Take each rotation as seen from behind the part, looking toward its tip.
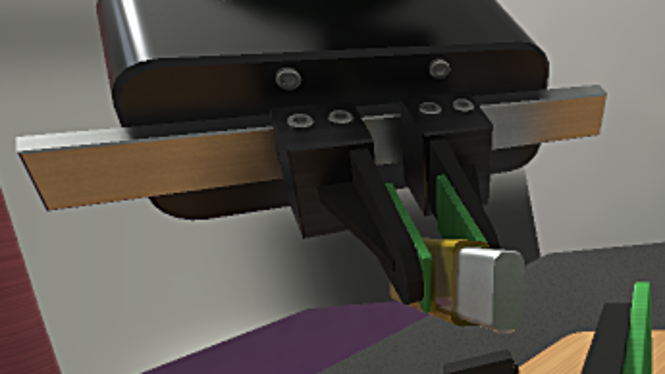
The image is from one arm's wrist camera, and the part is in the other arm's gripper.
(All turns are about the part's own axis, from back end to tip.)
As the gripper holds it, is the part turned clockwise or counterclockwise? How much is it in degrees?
counterclockwise, 14 deg
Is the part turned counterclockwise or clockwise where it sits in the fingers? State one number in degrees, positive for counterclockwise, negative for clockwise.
14
